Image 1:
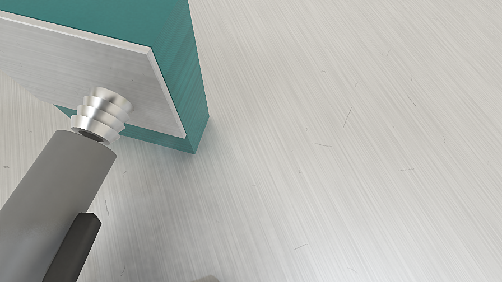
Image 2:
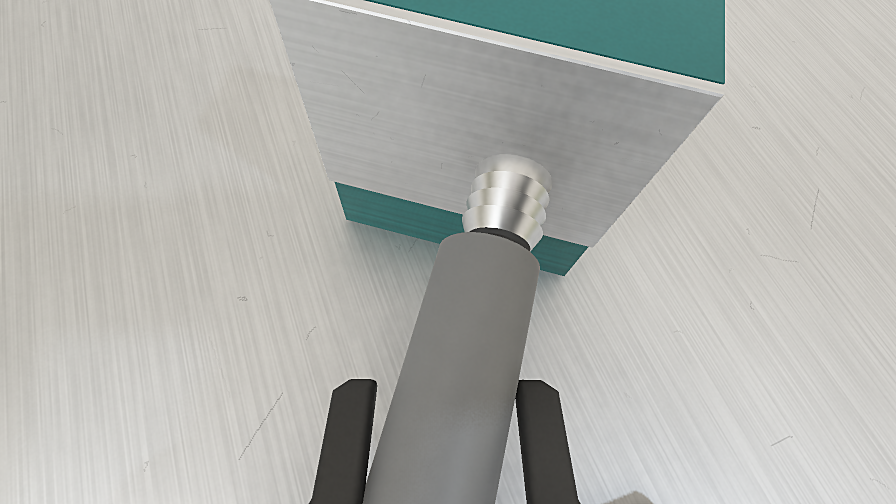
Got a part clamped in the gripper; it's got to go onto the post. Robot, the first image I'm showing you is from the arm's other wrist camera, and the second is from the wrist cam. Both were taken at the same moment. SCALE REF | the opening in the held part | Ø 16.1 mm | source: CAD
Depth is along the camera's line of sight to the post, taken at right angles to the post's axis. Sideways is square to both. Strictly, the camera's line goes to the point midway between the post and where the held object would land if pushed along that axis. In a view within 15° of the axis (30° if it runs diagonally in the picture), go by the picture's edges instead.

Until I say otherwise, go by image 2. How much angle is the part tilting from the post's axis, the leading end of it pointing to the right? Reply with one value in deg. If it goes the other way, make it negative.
0.5
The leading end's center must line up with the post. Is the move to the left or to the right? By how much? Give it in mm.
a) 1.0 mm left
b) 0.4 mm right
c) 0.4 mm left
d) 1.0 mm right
d
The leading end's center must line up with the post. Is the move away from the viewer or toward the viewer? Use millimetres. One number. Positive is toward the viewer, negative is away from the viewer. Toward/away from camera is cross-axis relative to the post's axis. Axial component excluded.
1.9
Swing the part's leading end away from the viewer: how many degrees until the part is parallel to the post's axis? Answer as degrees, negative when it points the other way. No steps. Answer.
-1.7
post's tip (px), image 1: (91, 136)
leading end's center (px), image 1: (87, 144)
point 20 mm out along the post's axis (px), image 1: (57, 193)
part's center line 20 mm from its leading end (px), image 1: (52, 201)
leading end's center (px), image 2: (488, 258)
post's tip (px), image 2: (497, 244)
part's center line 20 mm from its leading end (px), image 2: (463, 360)
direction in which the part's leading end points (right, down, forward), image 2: [0.26, -0.86, 0.43]
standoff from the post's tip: 2.5 mm
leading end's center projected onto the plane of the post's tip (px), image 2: (491, 247)
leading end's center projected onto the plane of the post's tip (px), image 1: (91, 138)
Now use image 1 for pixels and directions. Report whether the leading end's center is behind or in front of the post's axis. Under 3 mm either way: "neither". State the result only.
neither
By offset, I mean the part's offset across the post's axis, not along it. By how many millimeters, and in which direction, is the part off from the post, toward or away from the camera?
2.1 mm away from the camera
